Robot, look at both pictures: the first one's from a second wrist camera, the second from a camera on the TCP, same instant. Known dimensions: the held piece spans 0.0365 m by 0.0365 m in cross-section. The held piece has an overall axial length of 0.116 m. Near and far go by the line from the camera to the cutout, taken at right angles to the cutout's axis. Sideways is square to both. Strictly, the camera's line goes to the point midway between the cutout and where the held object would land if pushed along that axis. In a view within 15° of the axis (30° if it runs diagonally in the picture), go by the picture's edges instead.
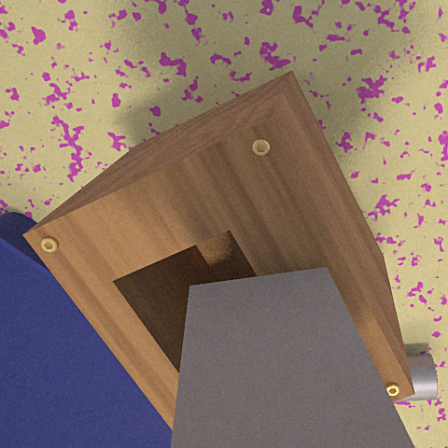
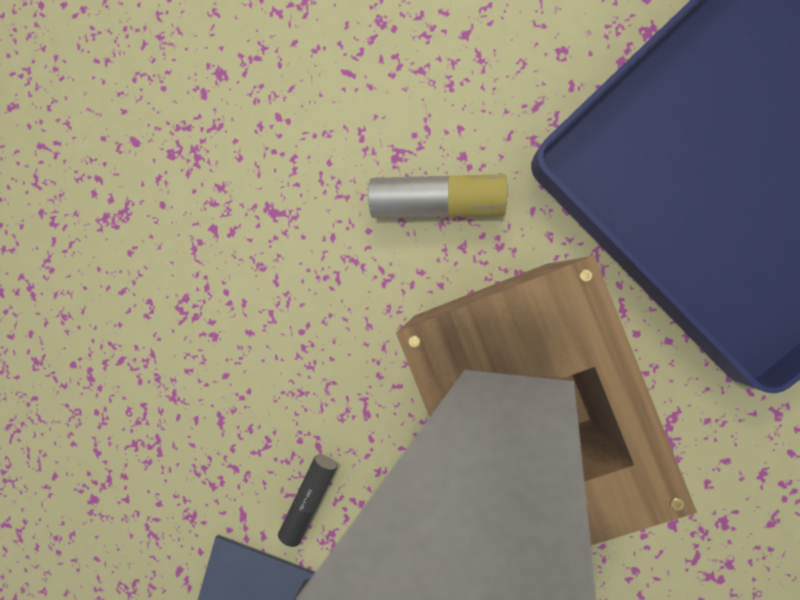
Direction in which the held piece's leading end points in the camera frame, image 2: [0.33, -0.12, 0.94]
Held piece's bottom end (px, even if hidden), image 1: (264, 333)
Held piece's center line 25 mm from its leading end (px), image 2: (507, 456)
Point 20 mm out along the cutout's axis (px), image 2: (578, 454)
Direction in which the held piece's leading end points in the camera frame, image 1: [-0.21, -0.23, 0.95]
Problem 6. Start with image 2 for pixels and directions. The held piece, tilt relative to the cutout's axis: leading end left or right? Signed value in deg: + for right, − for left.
+13
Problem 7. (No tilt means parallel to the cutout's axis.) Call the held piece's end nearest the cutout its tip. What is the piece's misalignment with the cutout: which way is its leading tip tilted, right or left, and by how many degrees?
Right, 13 degrees
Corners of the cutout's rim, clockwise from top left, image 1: (112, 281), (229, 229), (291, 333), (181, 377)
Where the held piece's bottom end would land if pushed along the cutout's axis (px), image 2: (512, 418)
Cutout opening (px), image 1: (203, 307)
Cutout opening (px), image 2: (563, 433)
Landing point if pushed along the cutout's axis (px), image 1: (267, 318)
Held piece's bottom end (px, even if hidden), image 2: (515, 424)
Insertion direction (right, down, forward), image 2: [0.11, -0.04, 0.99]
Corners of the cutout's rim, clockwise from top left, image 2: (494, 402), (594, 366), (634, 465), (532, 498)
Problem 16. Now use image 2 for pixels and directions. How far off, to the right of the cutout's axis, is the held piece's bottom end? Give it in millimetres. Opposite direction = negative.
-13.3
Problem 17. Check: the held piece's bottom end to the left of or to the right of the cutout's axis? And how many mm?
13.3 mm left
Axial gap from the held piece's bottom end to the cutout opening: 6.6 mm
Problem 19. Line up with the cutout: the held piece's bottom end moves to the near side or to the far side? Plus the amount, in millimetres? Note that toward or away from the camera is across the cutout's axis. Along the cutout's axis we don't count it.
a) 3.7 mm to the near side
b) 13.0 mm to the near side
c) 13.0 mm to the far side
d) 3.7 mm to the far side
c
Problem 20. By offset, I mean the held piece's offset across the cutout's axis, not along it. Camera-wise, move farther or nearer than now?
Farther
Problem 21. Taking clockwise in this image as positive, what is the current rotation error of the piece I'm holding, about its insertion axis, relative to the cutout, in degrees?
+24°
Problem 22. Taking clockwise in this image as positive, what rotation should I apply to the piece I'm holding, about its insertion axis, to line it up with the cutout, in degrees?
-24°
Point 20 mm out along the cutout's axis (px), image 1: (184, 357)
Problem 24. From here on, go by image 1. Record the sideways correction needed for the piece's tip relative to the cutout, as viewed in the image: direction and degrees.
Right, 10°
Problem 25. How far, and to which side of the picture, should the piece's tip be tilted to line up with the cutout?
10° to the right
